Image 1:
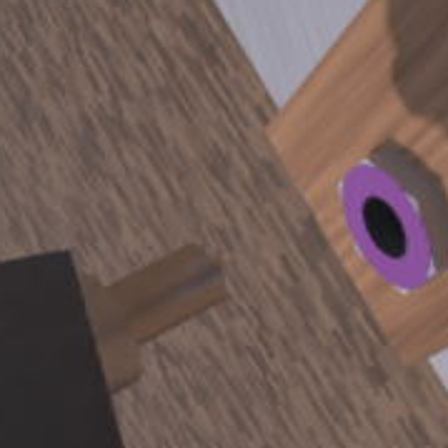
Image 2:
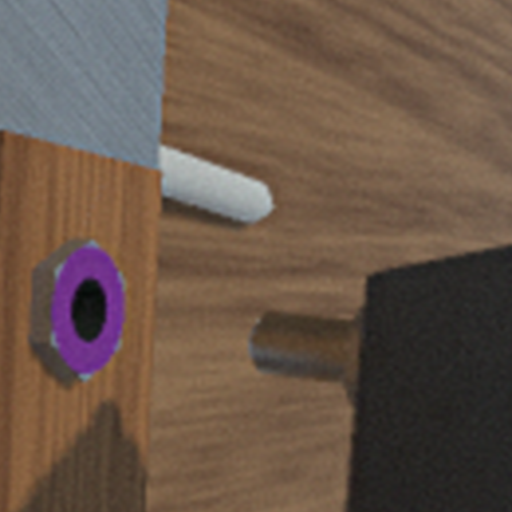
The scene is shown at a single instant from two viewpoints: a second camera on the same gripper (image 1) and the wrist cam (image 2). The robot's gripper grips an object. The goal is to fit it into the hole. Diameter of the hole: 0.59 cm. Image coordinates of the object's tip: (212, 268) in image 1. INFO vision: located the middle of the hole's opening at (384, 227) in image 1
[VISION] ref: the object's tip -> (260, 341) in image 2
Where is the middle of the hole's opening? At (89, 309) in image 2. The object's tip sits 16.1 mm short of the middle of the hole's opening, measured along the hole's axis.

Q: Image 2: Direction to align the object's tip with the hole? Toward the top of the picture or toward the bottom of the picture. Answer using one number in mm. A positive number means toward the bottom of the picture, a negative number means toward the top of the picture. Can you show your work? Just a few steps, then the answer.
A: Tip at (260, 341), hole at (89, 309)
Gap along the axis ≈ 16.1 mm
Pushed straight in, it lands at (102, 334)
Its miss has a component of 24.0 px toward the bottom of the picture
Scale that way ≈ 11.08 px/mm
Offset = 24.0 / 11.08 = 2.2 mm
=> -2.2

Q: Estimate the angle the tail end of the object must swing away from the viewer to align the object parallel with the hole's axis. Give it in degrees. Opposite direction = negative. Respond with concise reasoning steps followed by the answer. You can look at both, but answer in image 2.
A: Tip at (260, 341)
10 mm back along its center line: (363, 354)
If it were straight, that would be at (367, 345)
The difference has a component of 3.5 px toward the viewer
At about 4.66 px/mm, that's 3.5 / 4.66 = 0.8 mm
Its tail end leans asin(0.8 / 10) = 5° that way, so its tip points away from the viewer
=> 5

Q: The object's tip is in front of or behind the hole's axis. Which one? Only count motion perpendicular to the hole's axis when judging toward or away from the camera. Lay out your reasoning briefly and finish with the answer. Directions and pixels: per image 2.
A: Image 2: tip at (260, 341), hole at (89, 309)
Image 1: tip at (212, 268), hole at (384, 227)
Let g be the gap along the axis, d the offset away from image 2's camera, and s the offset downward in image 2
s ≈ 2.2 mm
In image 2 it looks 14.7 mm out along the axis: 0.83 g + 0.55 d - 0.01 s = 14.7
In image 1 it looks -2.7 mm across the axis (down is positive): -0.99 d - 0.16 s = -2.7
Solving: g = 16.2 mm, d = 2.4 mm
=> Behind
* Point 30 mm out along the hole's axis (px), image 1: (71, 369)
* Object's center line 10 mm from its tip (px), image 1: (112, 322)
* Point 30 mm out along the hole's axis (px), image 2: (402, 320)
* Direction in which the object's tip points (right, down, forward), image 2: [-0.86, -0.09, 0.51]
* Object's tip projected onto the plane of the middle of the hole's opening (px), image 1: (379, 193)
